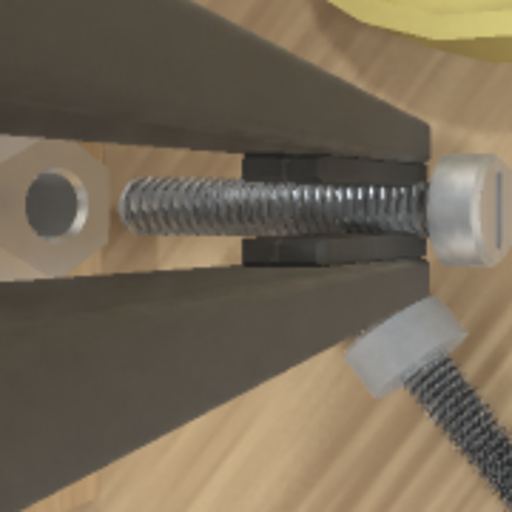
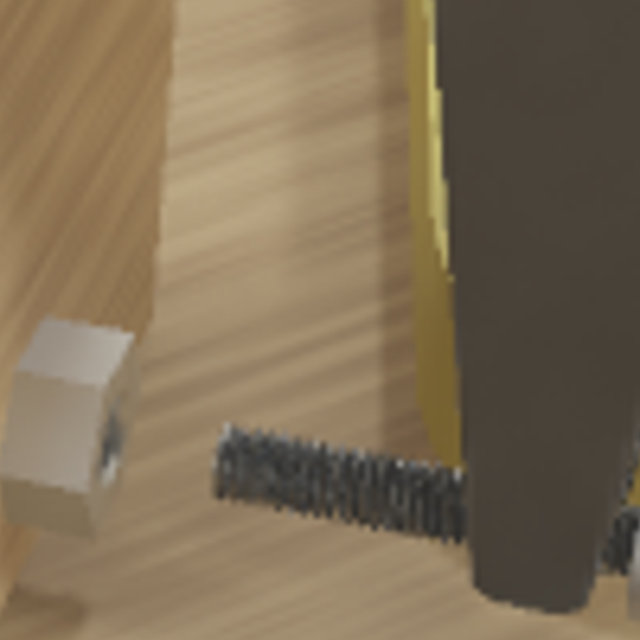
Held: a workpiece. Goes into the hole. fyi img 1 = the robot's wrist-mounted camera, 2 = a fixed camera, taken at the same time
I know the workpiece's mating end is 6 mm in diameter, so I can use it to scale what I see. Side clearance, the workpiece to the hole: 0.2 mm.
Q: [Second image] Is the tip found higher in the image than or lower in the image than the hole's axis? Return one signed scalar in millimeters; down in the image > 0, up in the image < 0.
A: 0
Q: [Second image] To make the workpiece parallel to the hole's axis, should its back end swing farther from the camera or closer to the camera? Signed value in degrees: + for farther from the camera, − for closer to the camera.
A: 0
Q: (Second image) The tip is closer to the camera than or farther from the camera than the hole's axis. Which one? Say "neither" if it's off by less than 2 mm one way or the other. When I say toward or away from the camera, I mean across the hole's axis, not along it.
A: neither
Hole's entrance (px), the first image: (57, 205)
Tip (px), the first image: (138, 206)
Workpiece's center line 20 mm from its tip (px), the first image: (337, 208)
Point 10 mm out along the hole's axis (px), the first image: (157, 206)
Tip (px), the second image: (219, 459)
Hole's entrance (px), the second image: (114, 437)
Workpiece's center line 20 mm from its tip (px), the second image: (486, 513)
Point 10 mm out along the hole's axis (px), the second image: (245, 463)
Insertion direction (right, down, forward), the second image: [-0.95, -0.21, 0.24]
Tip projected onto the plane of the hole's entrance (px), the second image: (114, 438)
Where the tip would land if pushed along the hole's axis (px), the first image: (58, 205)
